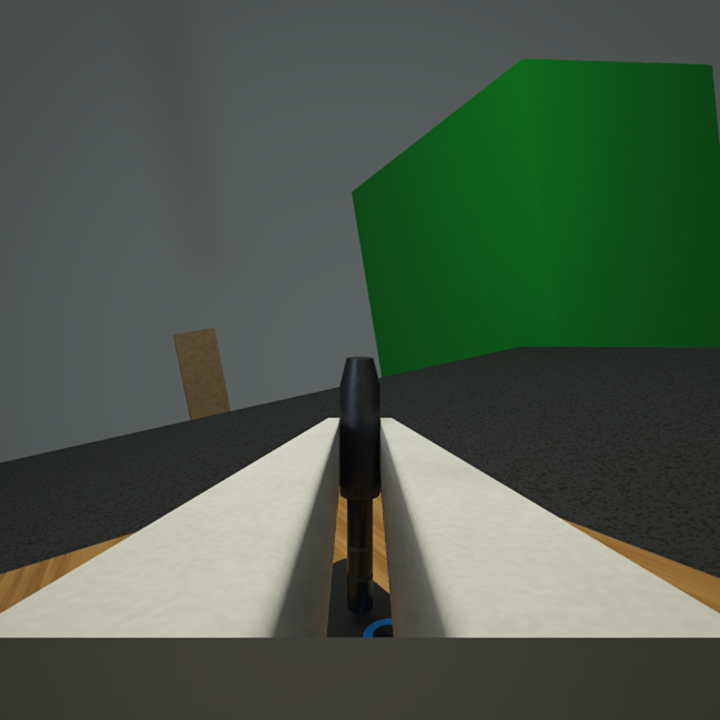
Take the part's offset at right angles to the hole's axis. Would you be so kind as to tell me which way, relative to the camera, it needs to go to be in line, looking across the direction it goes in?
Toward the camera
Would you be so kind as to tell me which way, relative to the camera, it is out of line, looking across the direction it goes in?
Away from the camera
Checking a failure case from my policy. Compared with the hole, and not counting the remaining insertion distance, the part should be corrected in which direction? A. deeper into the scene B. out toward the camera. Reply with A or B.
B
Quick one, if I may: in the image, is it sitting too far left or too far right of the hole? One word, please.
left
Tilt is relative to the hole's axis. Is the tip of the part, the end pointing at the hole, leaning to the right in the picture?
No
